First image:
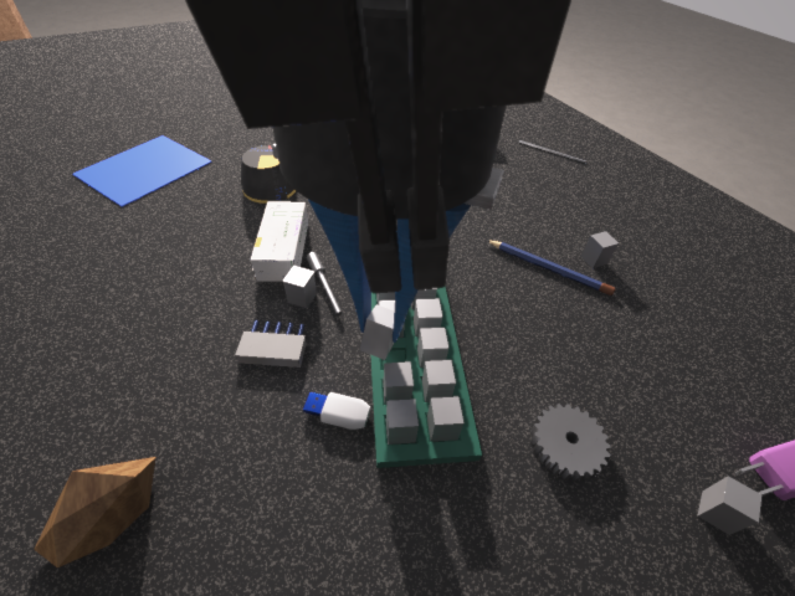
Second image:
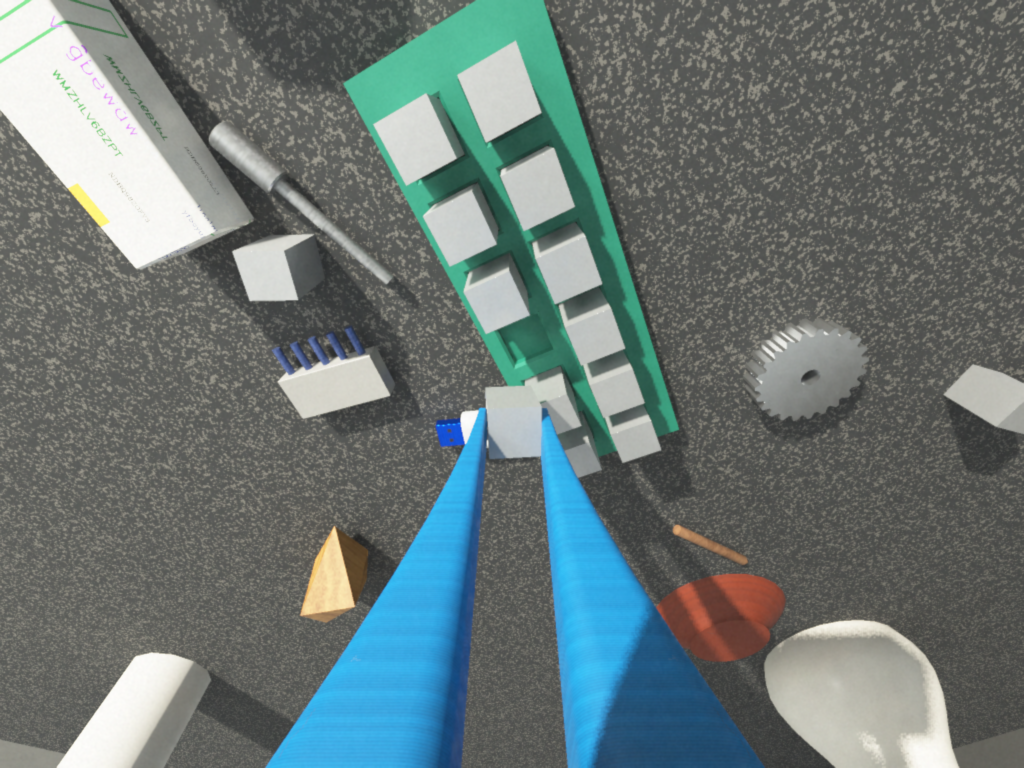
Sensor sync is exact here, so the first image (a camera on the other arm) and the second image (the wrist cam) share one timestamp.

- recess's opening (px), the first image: [393, 357]
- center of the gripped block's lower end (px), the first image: [376, 347]
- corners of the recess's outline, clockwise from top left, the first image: [380, 347], [405, 346], [407, 367], [381, 368]
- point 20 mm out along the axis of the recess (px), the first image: [395, 339]
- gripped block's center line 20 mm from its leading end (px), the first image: [383, 321]
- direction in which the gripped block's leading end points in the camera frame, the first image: [-0.22, 0.81, 0.54]
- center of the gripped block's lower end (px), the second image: [508, 408]
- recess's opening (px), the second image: [526, 341]
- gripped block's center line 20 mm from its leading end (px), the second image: [514, 428]
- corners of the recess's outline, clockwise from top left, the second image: [497, 331], [537, 314], [553, 350], [515, 366]
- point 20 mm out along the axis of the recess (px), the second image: [528, 366]
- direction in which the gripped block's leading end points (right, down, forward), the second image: [-0.09, -0.26, 0.96]
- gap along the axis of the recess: 26 mm
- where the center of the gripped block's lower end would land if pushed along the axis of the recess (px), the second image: [508, 371]
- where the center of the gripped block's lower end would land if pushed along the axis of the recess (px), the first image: [376, 370]

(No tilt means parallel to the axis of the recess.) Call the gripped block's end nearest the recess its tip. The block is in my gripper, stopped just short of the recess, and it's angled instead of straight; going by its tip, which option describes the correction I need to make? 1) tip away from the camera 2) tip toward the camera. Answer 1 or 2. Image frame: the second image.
2

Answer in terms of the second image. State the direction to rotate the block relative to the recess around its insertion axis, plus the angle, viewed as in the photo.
counterclockwise, 24°

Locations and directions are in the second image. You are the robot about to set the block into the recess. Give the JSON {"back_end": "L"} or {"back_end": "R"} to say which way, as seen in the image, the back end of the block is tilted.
{"back_end": "R"}

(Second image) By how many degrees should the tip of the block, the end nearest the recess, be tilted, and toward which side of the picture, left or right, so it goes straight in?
5° to the right

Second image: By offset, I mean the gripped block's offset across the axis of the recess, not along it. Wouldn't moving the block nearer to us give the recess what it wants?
Yes

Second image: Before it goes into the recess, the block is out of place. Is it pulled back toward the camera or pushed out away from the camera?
Pushed out

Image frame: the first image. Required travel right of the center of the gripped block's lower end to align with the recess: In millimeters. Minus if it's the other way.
11
